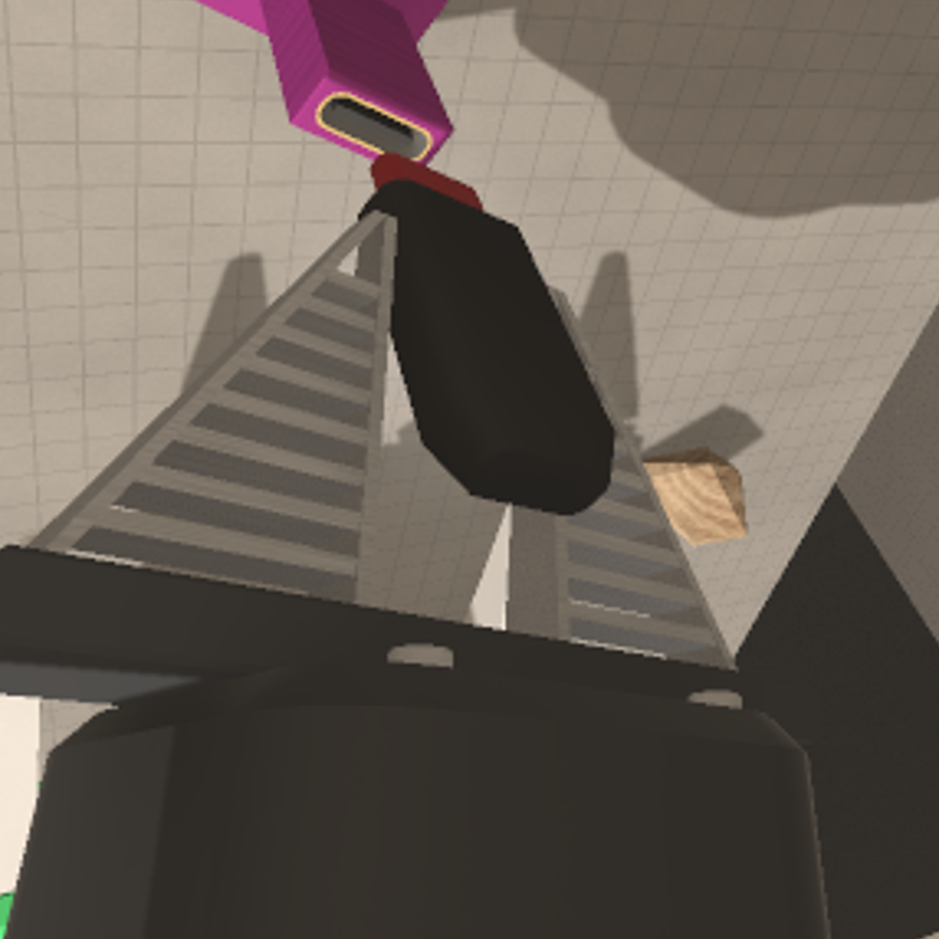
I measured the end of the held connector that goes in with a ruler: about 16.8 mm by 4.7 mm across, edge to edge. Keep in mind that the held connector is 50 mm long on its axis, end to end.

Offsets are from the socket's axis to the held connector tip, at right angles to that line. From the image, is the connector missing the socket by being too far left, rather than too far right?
No
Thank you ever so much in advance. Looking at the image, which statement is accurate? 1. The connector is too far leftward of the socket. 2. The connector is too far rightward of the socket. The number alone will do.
2
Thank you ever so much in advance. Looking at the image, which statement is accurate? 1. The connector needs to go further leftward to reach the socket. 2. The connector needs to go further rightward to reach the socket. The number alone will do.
1
